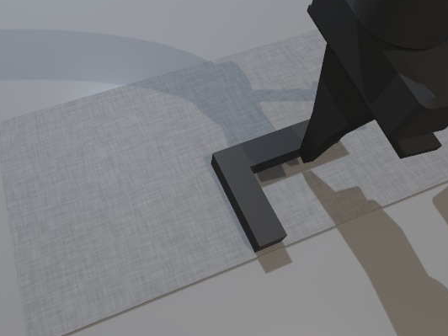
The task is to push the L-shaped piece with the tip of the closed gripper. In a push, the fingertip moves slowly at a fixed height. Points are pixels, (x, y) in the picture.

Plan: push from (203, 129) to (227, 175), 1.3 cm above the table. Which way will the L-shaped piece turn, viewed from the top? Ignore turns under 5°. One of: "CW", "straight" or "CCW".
CCW
